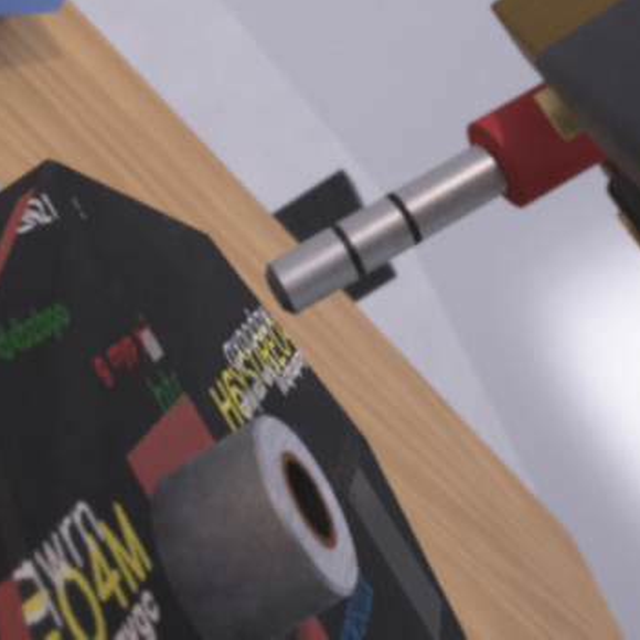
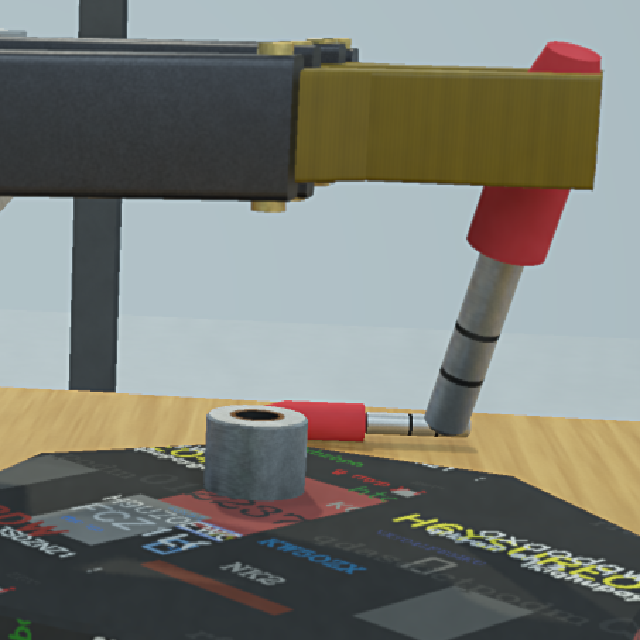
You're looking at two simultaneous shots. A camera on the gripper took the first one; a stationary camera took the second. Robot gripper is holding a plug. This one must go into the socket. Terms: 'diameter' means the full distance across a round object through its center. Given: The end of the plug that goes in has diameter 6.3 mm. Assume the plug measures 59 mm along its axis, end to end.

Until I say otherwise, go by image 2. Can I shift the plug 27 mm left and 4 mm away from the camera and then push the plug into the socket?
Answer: No. Tilt the plug's tail end 12 degrees left and 16 degrees away from the camera, pivoting on its tip. Then make that move, and push it straight in.
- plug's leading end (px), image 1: [274, 293]
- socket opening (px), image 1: [308, 498]
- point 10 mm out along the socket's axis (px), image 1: [404, 441]
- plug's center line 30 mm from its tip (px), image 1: [495, 165]
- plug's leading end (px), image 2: [443, 428]
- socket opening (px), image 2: [257, 415]
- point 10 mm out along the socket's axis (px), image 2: [259, 351]
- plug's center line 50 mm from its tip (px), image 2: [551, 116]
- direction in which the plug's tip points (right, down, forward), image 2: [-0.16, 0.87, 0.46]
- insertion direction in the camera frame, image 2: [-0.02, 0.99, 0.17]
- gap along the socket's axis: 1 mm
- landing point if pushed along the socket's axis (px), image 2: [443, 434]
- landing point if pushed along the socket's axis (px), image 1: [267, 297]
